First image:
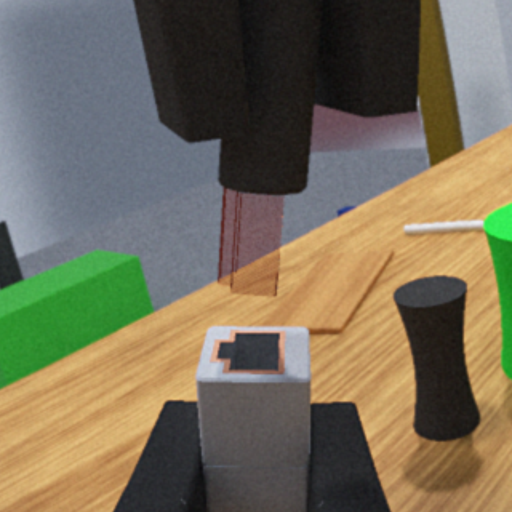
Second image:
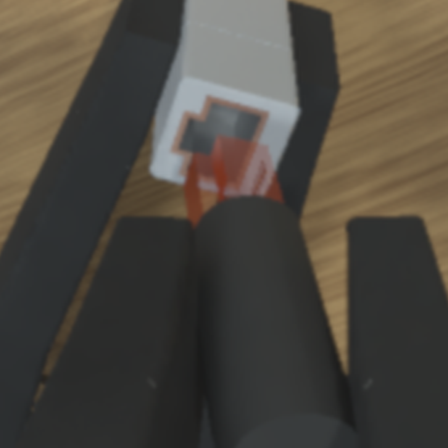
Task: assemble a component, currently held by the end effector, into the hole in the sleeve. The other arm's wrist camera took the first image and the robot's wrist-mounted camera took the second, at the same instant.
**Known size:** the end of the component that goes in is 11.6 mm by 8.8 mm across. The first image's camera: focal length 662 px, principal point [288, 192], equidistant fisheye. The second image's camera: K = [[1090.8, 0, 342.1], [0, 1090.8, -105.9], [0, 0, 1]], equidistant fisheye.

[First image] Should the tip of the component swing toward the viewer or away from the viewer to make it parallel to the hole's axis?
Away
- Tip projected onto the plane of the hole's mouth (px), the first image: [257, 344]
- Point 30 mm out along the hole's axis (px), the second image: [224, 289]

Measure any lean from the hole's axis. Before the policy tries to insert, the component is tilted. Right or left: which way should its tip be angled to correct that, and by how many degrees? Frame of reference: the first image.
Right, 5 degrees
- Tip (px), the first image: [255, 283]

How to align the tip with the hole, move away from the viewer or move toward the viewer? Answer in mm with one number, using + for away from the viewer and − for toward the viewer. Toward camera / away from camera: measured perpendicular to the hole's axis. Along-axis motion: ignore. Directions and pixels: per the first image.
-2

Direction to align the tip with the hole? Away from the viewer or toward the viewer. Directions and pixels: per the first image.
Toward

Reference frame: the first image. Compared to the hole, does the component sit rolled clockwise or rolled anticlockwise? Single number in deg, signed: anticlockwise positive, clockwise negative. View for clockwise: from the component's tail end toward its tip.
0
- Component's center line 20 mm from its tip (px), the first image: [265, 151]
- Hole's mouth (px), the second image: [223, 143]
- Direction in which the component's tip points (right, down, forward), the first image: [-0.08, 0.98, 0.18]
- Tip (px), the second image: [229, 176]
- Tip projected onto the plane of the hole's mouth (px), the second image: [228, 131]
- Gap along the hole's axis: 10 mm
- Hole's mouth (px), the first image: [255, 350]

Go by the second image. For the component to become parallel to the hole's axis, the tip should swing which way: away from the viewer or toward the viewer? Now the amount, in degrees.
3° toward

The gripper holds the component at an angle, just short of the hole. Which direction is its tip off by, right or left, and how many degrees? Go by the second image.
Left, 6 degrees

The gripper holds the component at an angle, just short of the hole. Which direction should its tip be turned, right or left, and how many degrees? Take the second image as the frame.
Right, 6 degrees
